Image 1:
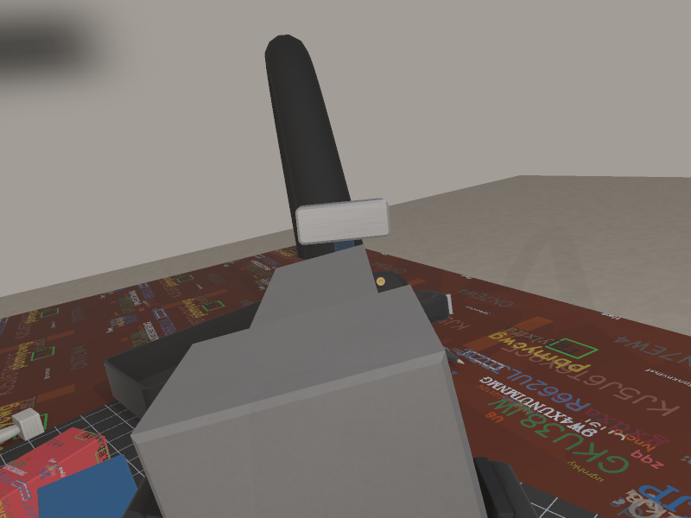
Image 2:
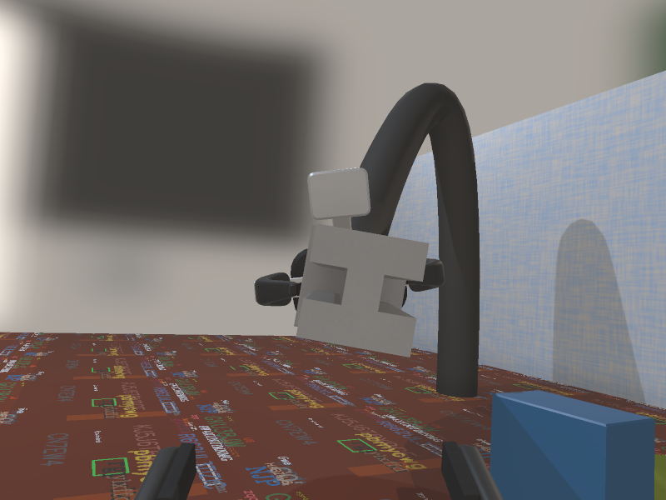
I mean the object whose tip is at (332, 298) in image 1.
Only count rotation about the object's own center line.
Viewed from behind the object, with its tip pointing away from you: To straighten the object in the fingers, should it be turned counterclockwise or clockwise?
Clockwise
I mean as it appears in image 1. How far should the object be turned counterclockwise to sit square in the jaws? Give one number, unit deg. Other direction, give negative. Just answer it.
-16
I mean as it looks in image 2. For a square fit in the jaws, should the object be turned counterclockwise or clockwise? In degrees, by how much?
16 degrees counterclockwise
